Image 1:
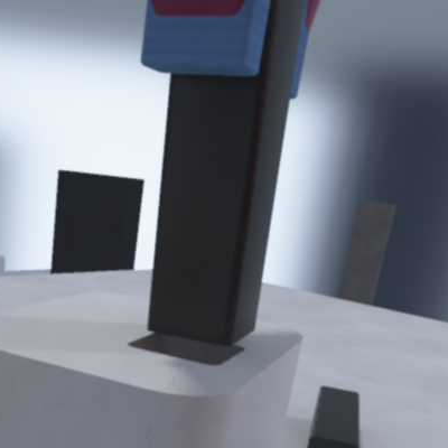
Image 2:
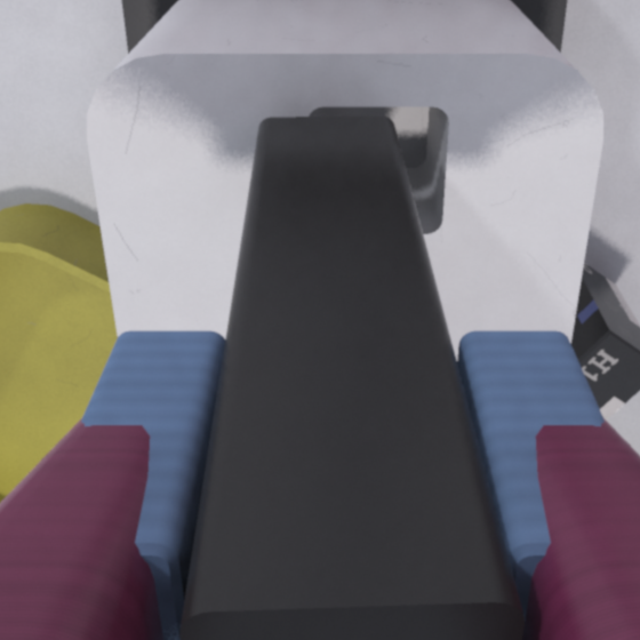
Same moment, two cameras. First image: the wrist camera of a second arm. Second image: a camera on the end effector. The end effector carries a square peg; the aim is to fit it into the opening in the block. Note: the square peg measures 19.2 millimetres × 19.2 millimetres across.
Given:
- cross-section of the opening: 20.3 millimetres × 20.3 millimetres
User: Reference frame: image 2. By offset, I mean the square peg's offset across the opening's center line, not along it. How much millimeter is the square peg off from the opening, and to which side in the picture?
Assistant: 7.2 mm to the left
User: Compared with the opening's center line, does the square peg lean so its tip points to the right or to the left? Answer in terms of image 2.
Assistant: Left
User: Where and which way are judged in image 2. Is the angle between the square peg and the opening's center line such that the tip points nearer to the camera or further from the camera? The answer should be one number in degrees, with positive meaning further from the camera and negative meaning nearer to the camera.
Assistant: -1
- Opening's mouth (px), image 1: (187, 346)
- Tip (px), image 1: (201, 329)
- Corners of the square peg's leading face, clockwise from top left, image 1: (143, 330), (178, 314), (256, 328), (229, 347)
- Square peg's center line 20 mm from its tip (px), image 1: (213, 236)
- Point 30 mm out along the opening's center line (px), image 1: (209, 199)
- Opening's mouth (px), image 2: (376, 173)
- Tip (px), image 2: (327, 179)
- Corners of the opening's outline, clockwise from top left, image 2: (306, 106), (450, 106), (441, 234), (309, 234)
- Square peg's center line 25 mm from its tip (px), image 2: (331, 269)
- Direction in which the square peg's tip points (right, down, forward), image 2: [-0.04, -0.47, 0.88]
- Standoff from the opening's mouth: 0.0025 m
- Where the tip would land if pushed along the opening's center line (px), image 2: (327, 172)
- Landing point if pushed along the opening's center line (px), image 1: (200, 340)
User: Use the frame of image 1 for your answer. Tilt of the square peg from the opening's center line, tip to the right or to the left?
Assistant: Right
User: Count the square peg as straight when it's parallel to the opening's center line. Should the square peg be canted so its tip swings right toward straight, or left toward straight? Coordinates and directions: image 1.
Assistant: Left
